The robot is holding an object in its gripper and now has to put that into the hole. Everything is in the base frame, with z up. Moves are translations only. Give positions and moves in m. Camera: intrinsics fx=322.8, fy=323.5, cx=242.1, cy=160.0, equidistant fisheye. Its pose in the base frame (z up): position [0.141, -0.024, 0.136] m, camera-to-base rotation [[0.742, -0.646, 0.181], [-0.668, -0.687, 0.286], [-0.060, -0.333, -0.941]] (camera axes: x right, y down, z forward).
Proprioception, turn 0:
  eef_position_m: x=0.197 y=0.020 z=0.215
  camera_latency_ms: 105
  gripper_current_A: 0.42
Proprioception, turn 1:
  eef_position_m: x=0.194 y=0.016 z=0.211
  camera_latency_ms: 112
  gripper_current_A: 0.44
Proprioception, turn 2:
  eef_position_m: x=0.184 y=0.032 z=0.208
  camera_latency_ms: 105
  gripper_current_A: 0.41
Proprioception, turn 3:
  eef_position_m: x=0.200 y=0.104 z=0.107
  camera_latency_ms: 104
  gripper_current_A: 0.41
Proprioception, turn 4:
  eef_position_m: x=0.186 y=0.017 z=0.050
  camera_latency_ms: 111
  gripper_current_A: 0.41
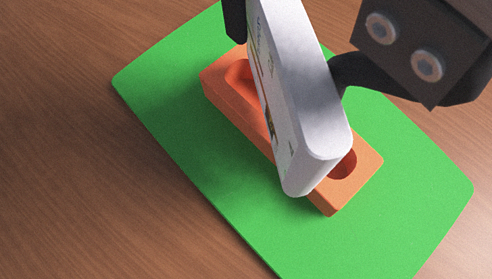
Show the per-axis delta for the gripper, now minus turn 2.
x=0.002 y=-0.015 z=-0.158

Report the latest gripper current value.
0.41 A
